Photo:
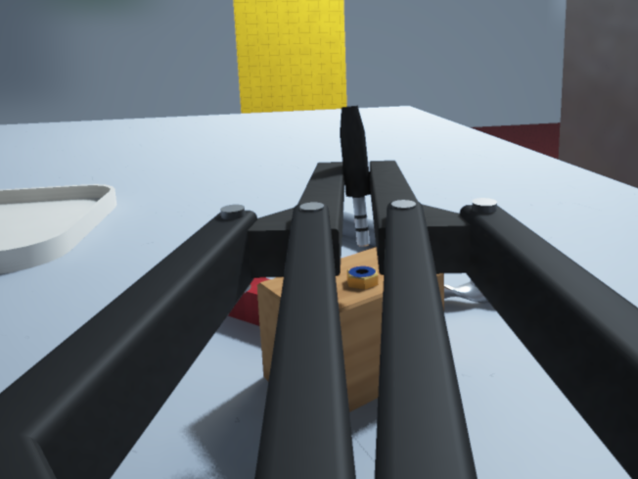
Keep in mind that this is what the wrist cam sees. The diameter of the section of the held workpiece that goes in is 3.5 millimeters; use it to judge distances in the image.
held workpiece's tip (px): x=363, y=245
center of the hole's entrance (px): x=362, y=271
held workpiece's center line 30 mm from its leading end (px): x=352, y=136
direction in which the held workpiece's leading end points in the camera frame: [0.10, 0.99, 0.08]
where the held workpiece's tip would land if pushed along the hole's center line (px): x=364, y=277
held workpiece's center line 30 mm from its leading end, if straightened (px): x=360, y=137

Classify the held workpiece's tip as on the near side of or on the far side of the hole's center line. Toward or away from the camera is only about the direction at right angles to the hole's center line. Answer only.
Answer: near side

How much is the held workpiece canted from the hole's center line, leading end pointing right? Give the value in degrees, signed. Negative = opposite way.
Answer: +4

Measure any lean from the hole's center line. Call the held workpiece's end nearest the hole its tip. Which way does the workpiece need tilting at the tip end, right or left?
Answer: Left

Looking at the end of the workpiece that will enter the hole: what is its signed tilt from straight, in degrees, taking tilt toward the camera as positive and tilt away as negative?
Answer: 7°

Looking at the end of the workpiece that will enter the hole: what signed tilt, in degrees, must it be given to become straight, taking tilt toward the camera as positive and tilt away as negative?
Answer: -7°
